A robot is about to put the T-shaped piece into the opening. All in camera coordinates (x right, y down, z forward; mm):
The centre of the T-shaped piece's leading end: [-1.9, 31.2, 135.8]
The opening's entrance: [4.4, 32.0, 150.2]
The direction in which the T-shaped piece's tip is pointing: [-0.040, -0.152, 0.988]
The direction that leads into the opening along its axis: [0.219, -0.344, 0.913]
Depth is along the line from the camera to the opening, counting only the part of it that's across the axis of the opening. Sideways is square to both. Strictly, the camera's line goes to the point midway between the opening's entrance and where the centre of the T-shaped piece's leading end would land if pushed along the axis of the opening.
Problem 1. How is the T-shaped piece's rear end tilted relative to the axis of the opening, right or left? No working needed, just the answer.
Right
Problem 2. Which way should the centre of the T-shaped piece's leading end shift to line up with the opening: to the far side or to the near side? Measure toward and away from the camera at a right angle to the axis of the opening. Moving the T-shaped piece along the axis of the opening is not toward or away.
Far side
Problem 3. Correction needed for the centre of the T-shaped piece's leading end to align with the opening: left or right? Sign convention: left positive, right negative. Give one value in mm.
-4.9
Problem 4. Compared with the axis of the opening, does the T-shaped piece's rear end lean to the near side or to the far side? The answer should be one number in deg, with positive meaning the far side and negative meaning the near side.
-16
